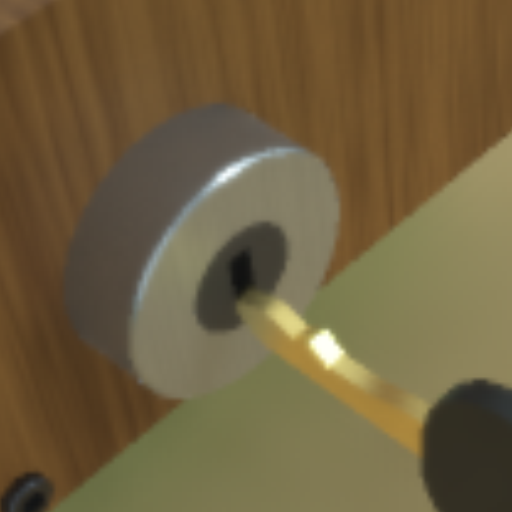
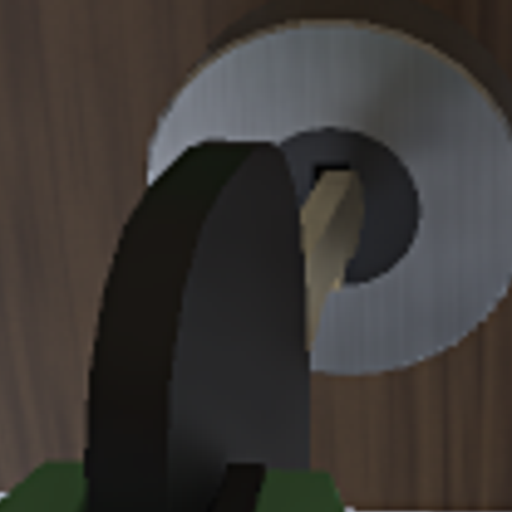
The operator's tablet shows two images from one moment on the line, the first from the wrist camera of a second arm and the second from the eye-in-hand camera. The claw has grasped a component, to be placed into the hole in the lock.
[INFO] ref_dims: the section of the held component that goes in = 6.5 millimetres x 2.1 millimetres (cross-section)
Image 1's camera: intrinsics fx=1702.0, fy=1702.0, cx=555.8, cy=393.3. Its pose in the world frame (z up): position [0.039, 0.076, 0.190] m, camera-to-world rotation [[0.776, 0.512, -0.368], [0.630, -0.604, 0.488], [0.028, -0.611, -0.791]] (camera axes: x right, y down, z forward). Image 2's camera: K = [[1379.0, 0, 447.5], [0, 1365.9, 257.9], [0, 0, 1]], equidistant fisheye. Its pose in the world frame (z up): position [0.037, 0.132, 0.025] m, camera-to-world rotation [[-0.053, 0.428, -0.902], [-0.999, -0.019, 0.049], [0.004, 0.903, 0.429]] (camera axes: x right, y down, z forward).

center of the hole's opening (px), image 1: (242, 278)
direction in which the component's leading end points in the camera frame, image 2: [0.09, -0.34, 0.94]
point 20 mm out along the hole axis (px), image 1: (393, 381)
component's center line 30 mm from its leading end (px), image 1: (482, 470)
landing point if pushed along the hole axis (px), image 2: (350, 195)
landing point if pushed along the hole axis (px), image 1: (234, 293)
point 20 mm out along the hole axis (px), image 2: (289, 343)
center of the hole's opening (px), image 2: (333, 208)
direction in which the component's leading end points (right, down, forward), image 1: [-0.79, -0.55, 0.28]
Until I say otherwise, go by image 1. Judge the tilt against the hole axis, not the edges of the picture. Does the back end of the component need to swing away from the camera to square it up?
No
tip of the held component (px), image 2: (348, 202)
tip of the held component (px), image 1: (244, 300)
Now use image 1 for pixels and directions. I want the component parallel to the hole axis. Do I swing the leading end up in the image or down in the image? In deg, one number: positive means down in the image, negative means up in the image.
0.8
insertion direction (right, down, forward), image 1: [-0.78, -0.51, 0.37]
